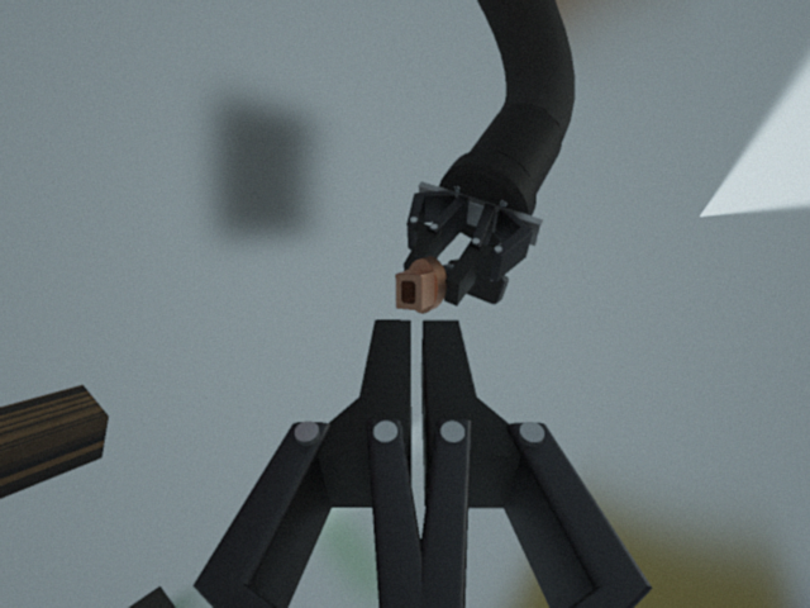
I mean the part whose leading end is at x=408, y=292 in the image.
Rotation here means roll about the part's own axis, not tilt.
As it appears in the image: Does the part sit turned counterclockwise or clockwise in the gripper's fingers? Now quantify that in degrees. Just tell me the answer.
17 degrees counterclockwise
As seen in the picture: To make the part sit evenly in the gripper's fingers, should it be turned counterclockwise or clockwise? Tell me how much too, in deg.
17 degrees clockwise
